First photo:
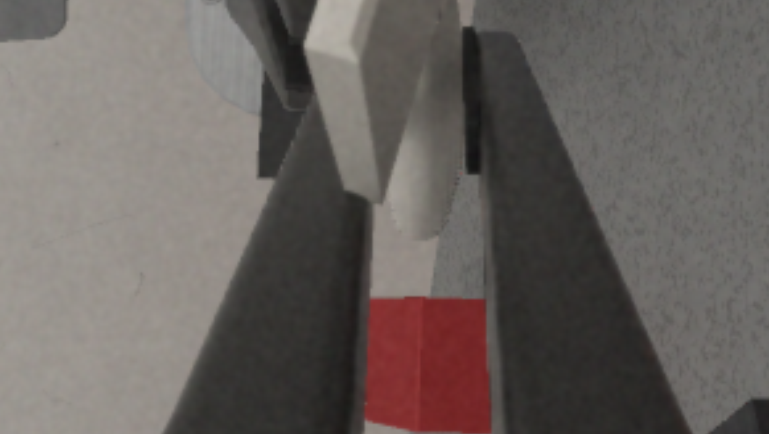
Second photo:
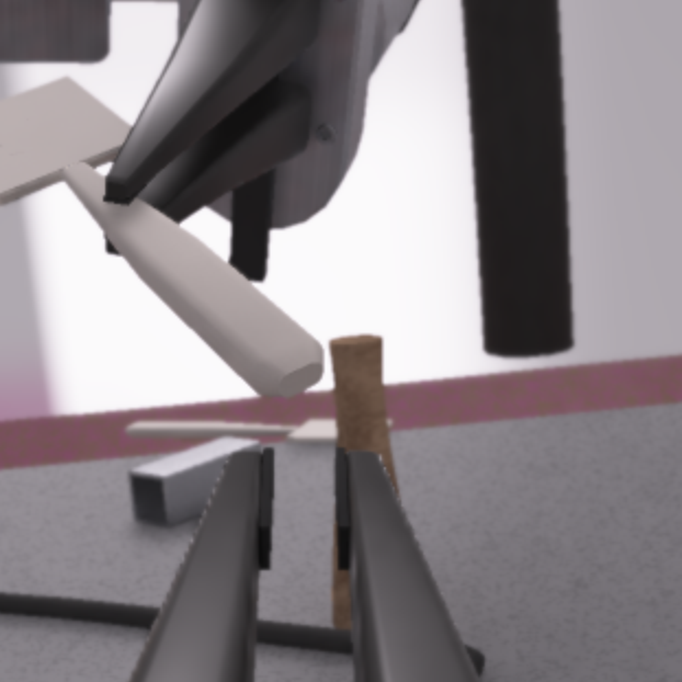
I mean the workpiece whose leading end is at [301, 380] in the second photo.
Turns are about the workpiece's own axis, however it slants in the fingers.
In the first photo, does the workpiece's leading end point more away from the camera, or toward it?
Away
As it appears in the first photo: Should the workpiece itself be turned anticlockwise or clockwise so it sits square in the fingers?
Anticlockwise
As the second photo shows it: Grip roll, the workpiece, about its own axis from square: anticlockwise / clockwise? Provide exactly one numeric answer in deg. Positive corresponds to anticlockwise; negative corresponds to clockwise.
15.9
